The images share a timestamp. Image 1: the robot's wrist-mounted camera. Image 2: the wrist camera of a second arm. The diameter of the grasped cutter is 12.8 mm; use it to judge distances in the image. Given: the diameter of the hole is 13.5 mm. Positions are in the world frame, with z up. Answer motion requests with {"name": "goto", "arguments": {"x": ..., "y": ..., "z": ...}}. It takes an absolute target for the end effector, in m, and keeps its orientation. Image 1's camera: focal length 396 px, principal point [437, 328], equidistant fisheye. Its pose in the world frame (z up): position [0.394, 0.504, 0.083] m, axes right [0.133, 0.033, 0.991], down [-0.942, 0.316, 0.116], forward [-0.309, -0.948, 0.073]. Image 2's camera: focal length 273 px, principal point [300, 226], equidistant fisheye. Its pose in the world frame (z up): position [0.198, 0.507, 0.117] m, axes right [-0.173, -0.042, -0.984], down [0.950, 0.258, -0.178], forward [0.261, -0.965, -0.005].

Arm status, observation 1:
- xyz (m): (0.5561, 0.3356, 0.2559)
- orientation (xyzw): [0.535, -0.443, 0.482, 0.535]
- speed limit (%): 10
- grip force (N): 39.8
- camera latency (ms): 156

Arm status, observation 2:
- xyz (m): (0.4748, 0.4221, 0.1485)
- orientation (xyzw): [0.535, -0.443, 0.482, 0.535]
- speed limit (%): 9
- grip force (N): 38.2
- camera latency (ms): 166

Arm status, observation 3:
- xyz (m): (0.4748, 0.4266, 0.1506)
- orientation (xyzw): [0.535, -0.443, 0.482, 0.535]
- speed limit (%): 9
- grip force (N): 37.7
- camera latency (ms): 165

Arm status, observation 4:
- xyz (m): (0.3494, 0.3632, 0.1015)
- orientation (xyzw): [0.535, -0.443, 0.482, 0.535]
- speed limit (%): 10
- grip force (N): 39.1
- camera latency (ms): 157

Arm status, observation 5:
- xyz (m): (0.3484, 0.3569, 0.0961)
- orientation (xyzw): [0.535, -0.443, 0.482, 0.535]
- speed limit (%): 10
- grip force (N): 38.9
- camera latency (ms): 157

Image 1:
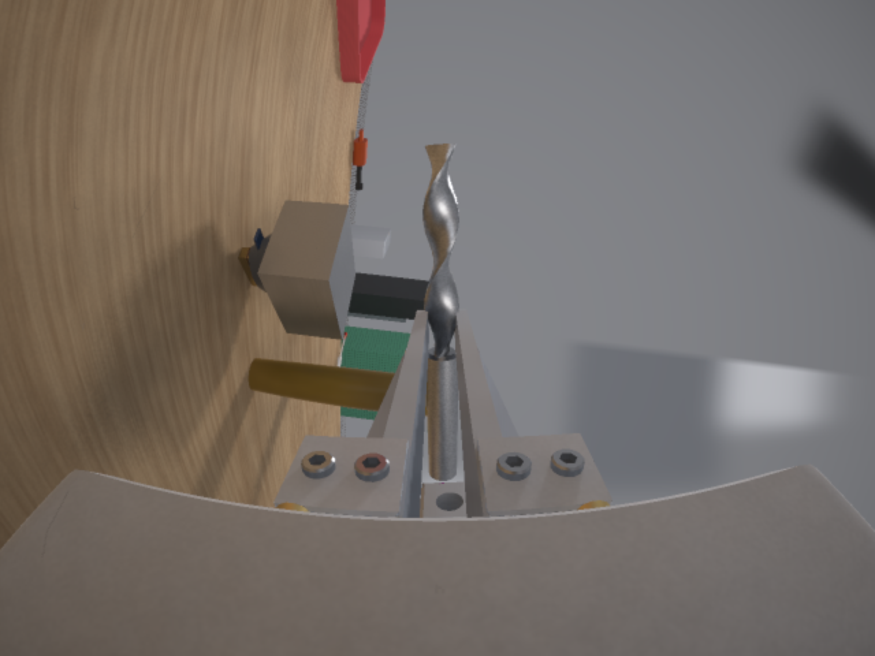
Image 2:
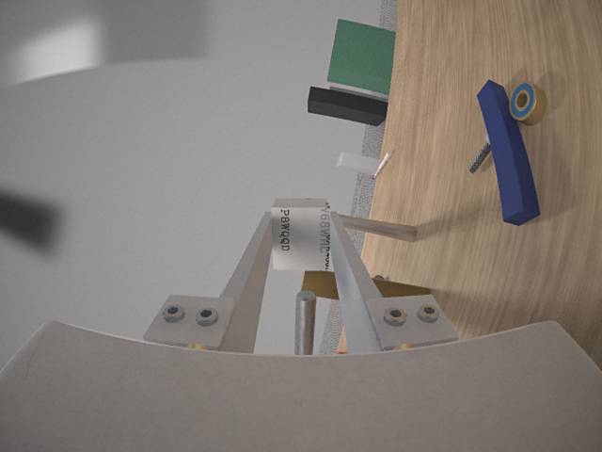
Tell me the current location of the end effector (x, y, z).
(0.3484, 0.3569, 0.0961)
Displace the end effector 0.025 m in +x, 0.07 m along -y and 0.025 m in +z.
{"name": "goto", "arguments": {"x": 0.3734, "y": 0.2869, "z": 0.1211}}
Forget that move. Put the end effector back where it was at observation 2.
{"name": "goto", "arguments": {"x": 0.4748, "y": 0.4221, "z": 0.1485}}
